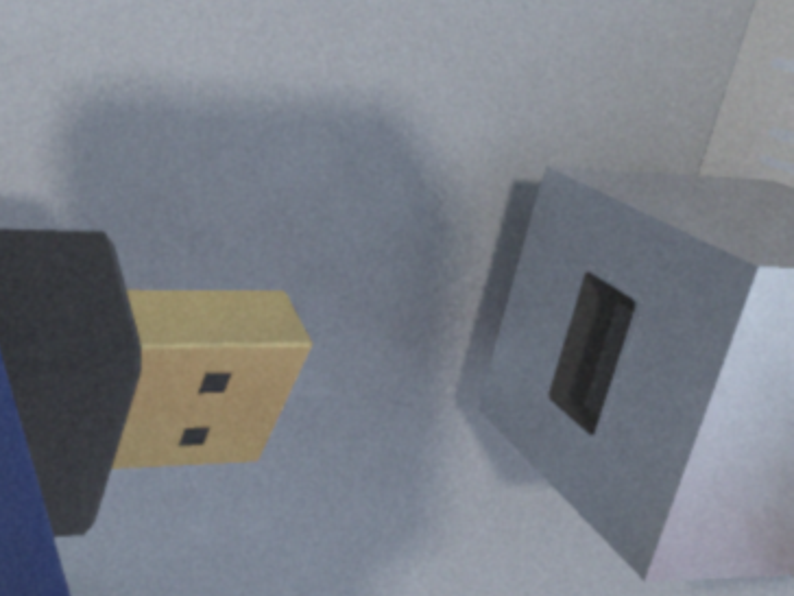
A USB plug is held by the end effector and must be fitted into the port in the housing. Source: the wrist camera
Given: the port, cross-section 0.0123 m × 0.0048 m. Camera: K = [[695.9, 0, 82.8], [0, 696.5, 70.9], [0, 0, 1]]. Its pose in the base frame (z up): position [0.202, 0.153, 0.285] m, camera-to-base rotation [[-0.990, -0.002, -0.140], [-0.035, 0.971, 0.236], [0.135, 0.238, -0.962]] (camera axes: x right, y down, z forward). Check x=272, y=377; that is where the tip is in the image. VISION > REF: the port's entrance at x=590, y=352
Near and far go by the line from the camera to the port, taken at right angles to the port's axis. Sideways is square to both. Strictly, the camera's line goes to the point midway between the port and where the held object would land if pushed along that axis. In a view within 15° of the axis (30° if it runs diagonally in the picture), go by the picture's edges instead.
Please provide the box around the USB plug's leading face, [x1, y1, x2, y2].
[237, 288, 316, 463]

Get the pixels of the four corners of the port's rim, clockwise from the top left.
x=586, y=269, x=638, y=301, x=593, y=438, x=547, y=397

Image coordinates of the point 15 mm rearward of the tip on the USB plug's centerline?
x=55, y=382

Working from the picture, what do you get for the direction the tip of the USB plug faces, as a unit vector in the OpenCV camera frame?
[0.97, 0.07, 0.21]

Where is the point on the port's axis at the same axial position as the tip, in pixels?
x=245, y=347

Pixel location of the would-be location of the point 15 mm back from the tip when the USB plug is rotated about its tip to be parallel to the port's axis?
x=53, y=375

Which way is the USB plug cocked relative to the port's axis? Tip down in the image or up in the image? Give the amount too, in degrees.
up, 2 degrees

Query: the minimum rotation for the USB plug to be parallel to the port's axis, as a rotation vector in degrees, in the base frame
[0, 3, 1]

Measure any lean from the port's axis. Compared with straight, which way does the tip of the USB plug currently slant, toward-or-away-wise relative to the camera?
Away from the camera

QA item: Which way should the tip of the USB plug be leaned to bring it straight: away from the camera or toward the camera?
The tip should be leaned 3° toward the camera.

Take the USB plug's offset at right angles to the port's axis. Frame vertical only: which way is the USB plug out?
Toward the bottom

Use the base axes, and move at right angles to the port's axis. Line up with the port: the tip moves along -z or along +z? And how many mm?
-z, 4.7 mm

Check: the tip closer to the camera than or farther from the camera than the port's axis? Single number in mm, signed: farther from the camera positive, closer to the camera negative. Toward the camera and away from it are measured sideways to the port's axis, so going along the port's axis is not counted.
-4.4

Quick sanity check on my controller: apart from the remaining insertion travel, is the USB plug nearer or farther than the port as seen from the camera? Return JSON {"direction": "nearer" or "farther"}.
{"direction": "nearer"}

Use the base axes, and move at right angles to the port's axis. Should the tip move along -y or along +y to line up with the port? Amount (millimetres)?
+y, 1.0 mm

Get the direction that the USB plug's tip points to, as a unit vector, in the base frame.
[-0.99, 0.09, -0.06]

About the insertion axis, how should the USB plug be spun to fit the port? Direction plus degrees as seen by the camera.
CCW 15°

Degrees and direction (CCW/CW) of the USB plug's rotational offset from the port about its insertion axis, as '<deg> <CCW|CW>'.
15 CW

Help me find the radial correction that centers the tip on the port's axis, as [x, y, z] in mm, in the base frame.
[0.1, 1.0, -4.7]
